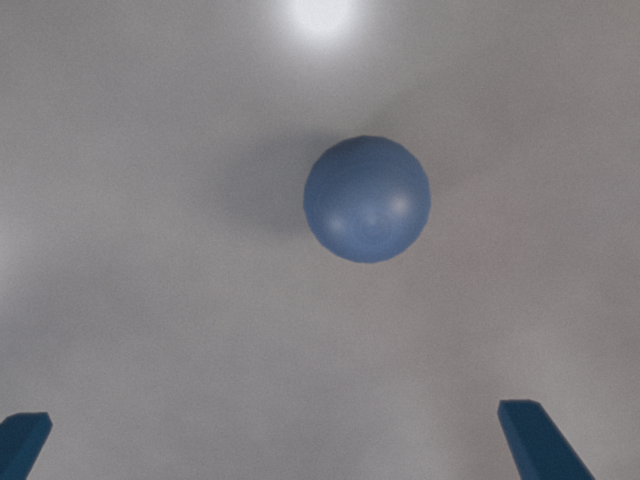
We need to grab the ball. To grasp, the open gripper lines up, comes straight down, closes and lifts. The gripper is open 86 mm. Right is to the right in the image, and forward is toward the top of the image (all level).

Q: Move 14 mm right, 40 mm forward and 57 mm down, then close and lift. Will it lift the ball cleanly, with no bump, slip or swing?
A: No
